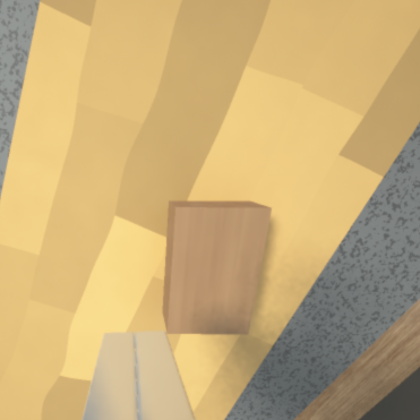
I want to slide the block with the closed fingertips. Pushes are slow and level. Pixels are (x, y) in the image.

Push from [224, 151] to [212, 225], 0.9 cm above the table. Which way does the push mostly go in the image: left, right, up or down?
down

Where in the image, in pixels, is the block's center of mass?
[208, 268]

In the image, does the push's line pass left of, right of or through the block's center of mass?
Through it

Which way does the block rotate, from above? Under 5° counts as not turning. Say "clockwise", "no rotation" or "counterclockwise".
no rotation
